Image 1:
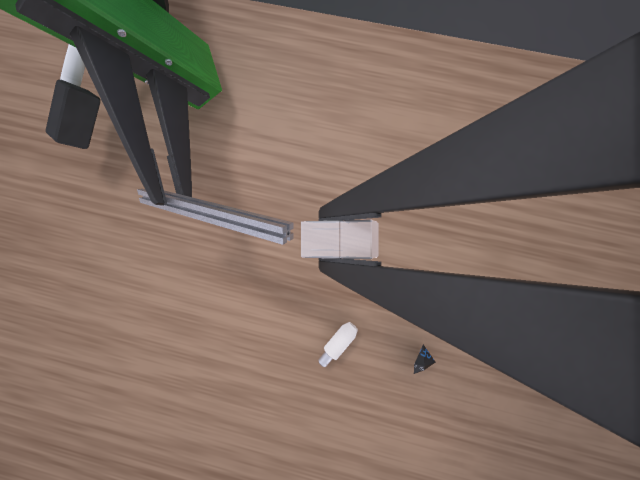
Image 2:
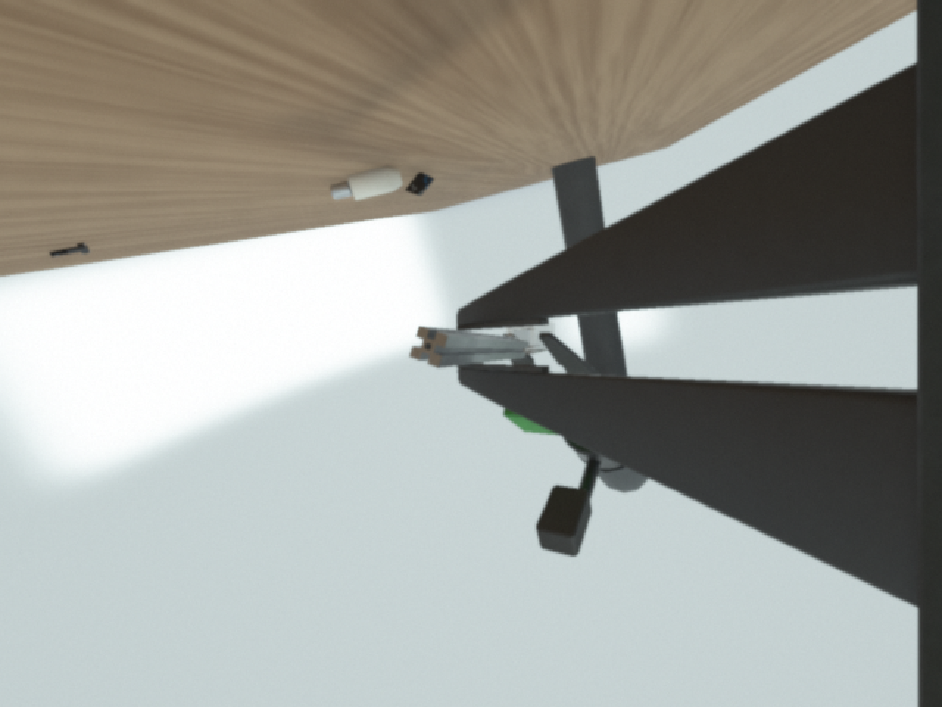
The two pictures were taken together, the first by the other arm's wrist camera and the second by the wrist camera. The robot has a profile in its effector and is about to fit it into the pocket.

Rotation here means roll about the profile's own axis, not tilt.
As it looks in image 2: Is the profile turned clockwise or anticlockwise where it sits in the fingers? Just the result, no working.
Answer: clockwise
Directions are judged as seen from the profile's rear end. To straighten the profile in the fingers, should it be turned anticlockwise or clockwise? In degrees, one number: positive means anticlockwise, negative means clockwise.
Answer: 20
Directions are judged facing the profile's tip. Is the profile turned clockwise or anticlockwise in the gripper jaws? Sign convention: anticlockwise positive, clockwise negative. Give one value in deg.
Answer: 20
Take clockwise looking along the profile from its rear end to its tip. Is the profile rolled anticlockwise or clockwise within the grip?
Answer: clockwise
